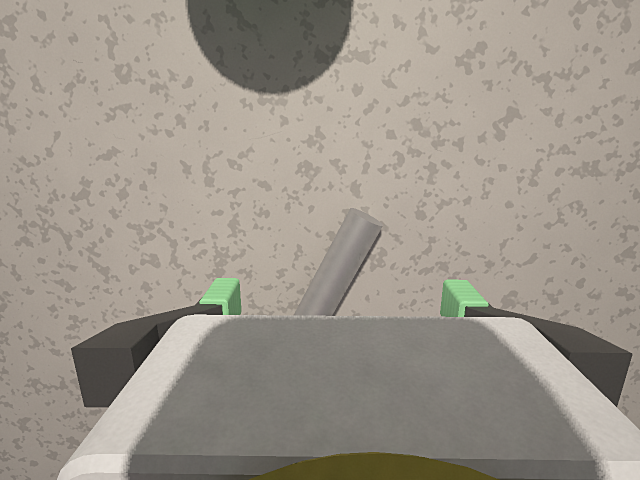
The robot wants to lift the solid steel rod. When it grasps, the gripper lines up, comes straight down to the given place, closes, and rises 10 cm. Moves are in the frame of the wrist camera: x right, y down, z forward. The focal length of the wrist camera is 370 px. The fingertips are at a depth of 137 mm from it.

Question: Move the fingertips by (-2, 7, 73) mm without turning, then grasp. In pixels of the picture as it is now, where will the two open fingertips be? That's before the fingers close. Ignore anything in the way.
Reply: (264, 288) and (395, 289)

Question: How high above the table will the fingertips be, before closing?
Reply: 18 mm

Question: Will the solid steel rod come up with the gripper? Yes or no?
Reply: No

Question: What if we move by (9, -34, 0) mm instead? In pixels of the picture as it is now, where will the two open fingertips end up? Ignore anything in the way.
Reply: (264, 204) and (465, 204)

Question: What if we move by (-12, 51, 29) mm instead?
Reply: (228, 398) and (393, 400)

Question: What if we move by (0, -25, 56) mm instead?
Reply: (263, 231) and (405, 231)

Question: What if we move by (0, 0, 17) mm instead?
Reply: (249, 290) and (428, 291)
